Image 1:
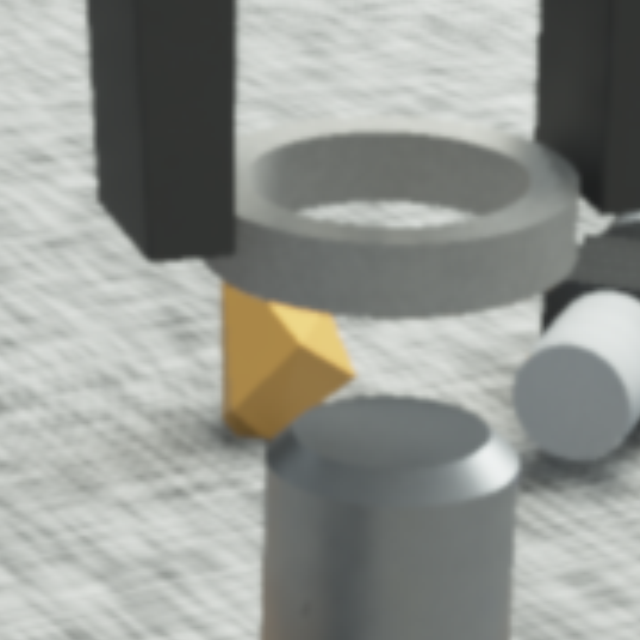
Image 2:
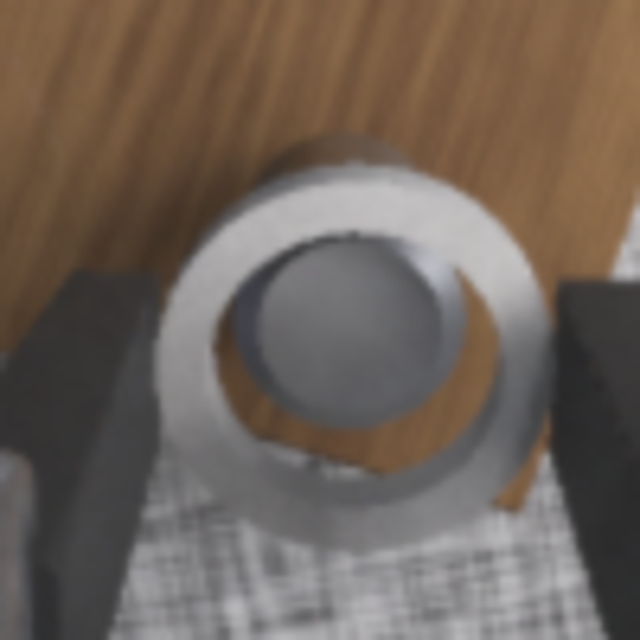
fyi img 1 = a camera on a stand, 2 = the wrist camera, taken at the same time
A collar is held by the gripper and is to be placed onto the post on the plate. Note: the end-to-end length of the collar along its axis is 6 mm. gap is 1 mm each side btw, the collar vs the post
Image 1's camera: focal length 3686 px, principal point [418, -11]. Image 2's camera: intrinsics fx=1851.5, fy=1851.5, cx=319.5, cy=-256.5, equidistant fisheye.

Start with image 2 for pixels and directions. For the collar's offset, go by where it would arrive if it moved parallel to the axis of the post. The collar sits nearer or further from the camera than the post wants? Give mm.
Nearer, 2.3 mm.
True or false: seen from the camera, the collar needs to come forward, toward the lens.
False
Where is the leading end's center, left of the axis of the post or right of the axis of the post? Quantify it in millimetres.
right, 0.2 mm
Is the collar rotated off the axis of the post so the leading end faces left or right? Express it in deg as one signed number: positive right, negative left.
1
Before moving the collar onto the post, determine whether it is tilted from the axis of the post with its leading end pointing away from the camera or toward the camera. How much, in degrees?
toward, 1°
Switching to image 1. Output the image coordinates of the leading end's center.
[386, 250]
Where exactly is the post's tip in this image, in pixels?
[392, 430]
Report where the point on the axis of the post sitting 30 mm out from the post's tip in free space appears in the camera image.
[406, 27]
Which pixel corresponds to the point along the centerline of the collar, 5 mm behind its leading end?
[388, 184]
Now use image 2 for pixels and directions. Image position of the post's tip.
[350, 328]
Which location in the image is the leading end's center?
[355, 347]
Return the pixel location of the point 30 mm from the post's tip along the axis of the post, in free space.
[362, 462]
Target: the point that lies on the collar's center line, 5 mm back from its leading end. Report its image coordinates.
[356, 370]
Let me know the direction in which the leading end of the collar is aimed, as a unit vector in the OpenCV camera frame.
[0.01, 0.00, 1.00]
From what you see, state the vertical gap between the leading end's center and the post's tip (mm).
12.8 mm
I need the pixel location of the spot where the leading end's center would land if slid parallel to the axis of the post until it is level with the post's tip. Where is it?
[350, 300]
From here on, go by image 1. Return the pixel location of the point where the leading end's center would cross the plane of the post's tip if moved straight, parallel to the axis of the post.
[381, 419]
